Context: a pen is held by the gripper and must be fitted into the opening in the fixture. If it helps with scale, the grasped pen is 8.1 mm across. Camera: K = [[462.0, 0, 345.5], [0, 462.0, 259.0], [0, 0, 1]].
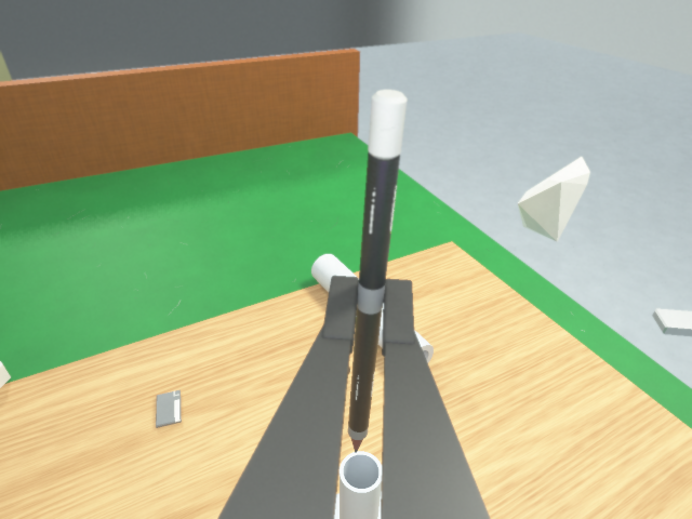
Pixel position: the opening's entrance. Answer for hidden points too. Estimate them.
(361,471)
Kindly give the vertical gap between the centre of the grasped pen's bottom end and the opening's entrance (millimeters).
14.7 mm
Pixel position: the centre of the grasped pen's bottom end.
(355,452)
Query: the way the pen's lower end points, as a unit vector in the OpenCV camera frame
[-0.04, 0.80, 0.59]
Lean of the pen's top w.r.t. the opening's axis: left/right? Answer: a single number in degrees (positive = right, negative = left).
2
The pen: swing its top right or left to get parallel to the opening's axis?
left
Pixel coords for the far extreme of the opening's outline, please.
(361,454)
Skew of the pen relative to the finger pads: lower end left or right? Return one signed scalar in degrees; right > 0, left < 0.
-2
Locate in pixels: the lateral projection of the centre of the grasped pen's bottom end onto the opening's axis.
(362,452)
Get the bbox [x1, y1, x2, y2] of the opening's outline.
[343, 454, 379, 488]
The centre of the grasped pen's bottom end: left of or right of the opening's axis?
left
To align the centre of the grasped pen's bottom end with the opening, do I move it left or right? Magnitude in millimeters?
right, 2.7 mm
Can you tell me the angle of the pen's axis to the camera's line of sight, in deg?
31°
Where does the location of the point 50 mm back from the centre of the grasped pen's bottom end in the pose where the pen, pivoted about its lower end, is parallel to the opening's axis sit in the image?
(359,372)
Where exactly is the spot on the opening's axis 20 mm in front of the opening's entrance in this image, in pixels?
(362,445)
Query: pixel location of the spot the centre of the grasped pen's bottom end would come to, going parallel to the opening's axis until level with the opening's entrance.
(355,471)
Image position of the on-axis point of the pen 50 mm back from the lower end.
(363,373)
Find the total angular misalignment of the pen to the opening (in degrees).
2°
